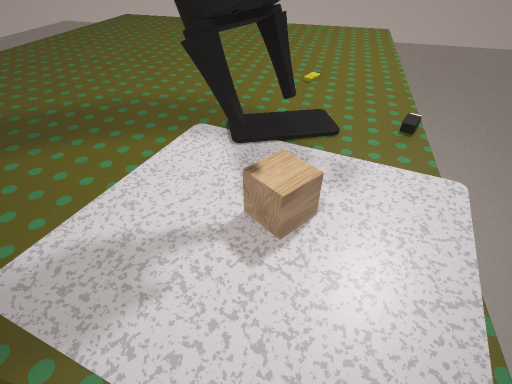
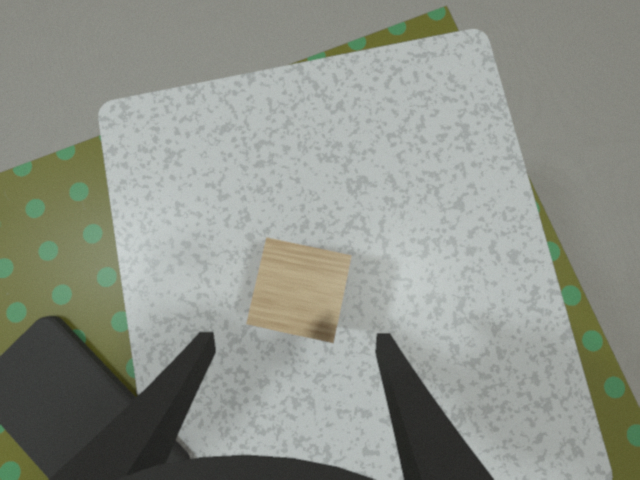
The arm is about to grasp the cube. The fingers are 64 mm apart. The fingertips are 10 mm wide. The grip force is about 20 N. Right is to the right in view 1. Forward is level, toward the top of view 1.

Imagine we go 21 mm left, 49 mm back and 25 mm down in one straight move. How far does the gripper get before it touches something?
All the way
